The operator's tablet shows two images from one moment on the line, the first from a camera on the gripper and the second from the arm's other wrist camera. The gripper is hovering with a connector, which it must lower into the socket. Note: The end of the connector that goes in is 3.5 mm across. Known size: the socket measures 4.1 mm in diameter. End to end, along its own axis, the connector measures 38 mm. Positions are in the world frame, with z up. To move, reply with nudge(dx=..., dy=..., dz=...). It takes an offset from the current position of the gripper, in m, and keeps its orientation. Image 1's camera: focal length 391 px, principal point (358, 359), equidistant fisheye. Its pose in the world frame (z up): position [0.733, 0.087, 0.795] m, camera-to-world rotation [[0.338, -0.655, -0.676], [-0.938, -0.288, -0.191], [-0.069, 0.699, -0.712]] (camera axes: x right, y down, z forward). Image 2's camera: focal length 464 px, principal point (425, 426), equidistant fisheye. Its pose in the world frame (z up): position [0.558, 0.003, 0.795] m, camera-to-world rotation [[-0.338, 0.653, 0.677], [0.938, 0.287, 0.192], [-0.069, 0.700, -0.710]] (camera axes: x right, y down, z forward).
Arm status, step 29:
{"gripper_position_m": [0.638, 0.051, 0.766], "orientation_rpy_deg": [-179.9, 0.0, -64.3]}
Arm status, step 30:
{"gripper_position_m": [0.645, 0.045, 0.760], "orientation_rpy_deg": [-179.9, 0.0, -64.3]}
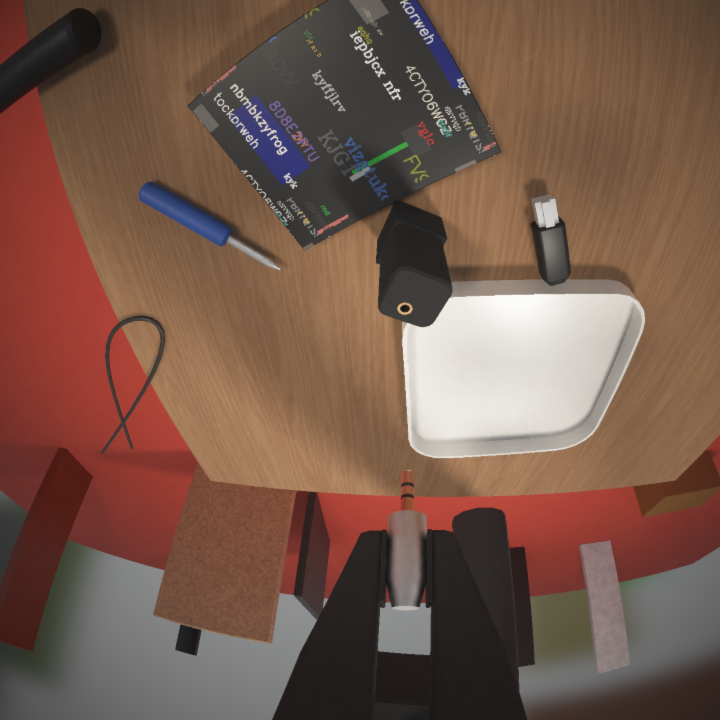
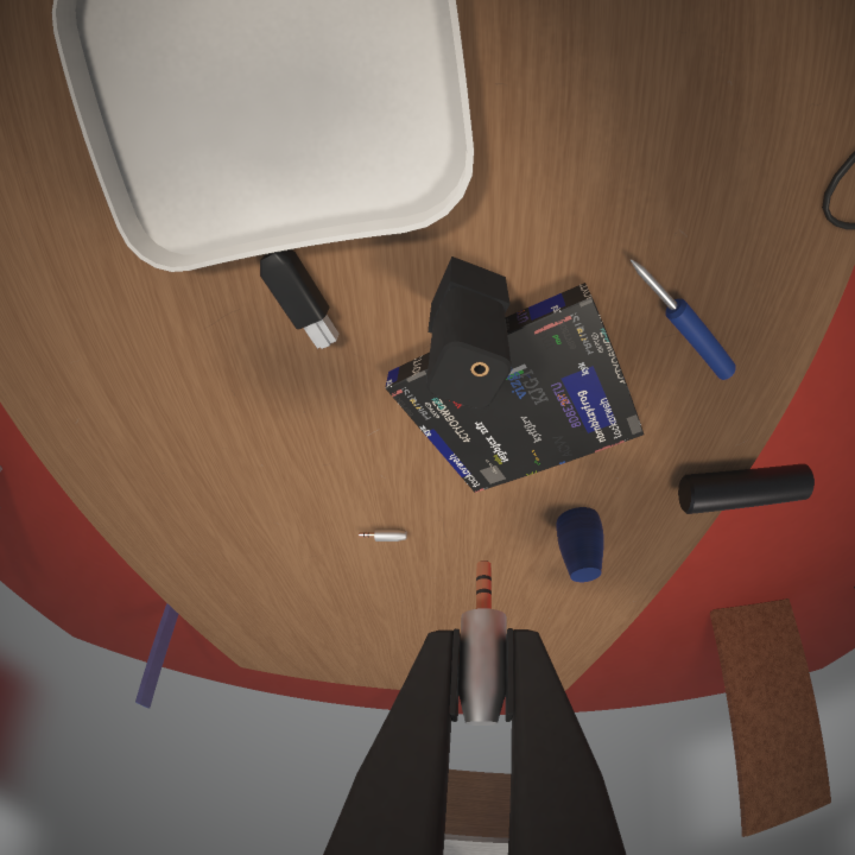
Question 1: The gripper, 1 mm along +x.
nudge(dx=0.001, dy=0.000, dz=0.000)
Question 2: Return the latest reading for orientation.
[-179.9, 0.0, -64.3]
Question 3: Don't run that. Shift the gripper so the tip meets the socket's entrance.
nudge(dx=0.000, dy=0.000, dz=-0.074)
